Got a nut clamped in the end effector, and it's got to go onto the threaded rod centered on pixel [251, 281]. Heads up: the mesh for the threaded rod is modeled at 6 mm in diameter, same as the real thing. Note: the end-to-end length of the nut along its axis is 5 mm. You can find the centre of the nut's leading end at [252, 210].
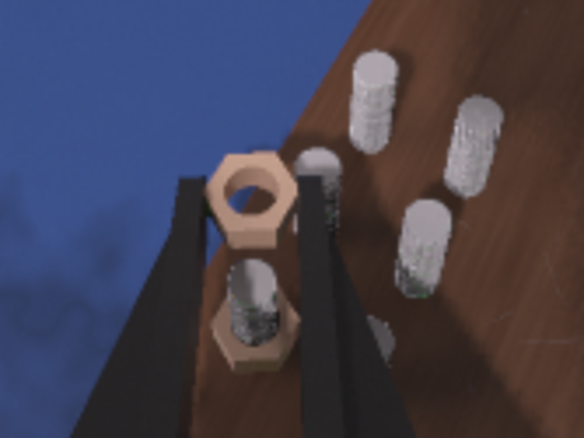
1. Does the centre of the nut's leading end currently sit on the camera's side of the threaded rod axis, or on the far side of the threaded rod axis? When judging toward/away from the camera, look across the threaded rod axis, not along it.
far side
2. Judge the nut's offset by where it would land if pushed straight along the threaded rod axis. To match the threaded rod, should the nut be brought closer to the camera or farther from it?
Closer
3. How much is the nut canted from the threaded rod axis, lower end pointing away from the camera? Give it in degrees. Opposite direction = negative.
+1
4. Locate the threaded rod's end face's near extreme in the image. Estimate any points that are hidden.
[253, 305]
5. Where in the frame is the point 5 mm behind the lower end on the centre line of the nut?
[251, 191]
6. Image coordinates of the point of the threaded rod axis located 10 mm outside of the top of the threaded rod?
[247, 246]
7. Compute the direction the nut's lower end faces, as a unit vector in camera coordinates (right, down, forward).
[-0.05, 0.59, 0.80]
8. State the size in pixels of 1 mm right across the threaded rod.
8.6
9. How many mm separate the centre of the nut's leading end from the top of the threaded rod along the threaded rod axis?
3.0 mm
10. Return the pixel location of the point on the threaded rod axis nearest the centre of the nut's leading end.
[250, 271]
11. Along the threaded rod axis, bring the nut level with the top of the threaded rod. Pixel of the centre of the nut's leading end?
[253, 221]
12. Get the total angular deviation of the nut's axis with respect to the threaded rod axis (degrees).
1 deg
